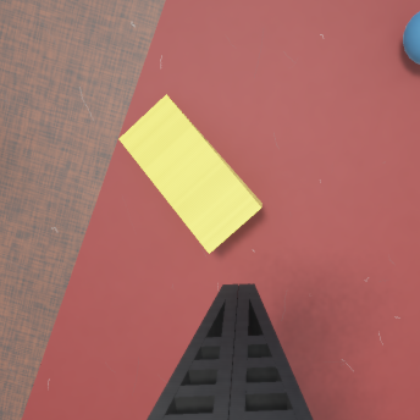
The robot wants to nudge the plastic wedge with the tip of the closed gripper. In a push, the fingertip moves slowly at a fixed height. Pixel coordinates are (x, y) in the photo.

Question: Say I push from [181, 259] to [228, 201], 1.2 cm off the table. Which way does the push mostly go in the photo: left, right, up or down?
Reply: up

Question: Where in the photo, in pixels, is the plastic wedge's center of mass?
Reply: [203, 187]

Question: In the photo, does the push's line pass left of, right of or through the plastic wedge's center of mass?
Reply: Right of it

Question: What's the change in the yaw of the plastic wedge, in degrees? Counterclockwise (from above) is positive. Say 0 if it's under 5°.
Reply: 31
